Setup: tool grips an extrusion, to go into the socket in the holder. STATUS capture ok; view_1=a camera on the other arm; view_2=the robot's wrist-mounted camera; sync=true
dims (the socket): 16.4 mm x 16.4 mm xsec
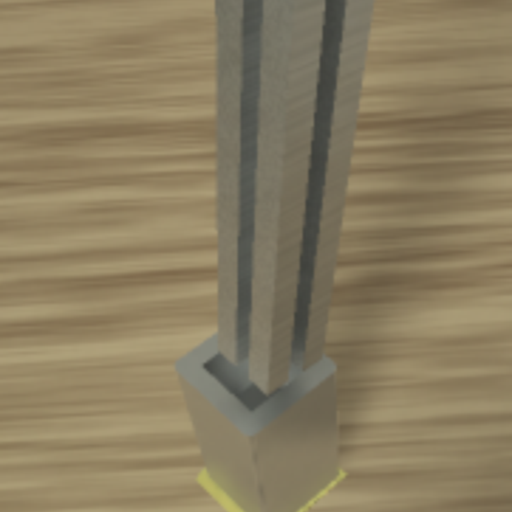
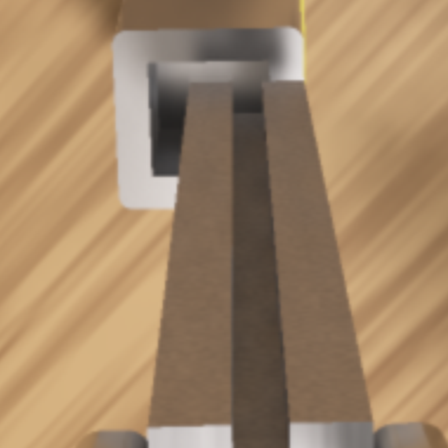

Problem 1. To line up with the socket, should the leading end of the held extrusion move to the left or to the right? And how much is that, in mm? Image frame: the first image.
3.4 mm left
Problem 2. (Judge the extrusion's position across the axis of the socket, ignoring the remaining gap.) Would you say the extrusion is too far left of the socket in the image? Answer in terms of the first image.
No
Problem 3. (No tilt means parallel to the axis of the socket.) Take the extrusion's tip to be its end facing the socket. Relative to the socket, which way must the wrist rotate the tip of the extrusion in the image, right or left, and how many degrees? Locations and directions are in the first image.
Right, 8 degrees
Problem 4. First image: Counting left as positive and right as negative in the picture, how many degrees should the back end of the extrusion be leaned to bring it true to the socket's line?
8°
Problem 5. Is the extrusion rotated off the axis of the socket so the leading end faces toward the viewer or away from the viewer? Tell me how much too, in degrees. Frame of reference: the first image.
4 degrees toward
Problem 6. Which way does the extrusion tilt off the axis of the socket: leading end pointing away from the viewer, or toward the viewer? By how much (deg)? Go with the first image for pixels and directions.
4 degrees toward
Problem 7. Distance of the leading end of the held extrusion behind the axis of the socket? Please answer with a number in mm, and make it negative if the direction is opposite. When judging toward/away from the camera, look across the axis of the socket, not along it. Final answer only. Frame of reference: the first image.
-4.1
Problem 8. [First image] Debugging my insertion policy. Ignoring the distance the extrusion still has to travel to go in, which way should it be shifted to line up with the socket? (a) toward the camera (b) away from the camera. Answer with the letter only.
b
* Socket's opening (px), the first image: [255, 366]
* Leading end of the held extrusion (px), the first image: [270, 354]
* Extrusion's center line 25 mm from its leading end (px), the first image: [276, 265]
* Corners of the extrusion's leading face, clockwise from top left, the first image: [217, 349], [273, 316], [322, 358], [267, 395]
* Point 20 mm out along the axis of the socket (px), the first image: [245, 308]
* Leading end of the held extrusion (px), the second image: [248, 137]
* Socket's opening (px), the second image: [209, 119]
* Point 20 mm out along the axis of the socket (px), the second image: [205, 170]
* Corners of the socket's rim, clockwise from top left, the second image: [147, 63], [269, 60], [271, 174], [151, 177]
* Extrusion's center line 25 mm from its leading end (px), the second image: [249, 177]
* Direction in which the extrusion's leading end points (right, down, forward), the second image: [-0.02, -0.14, 0.99]
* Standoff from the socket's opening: 9.2 mm
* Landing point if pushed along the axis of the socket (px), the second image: [248, 114]
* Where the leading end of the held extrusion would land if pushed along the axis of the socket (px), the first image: [273, 379]
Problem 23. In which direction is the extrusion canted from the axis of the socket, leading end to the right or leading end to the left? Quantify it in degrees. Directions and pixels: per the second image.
0 degrees
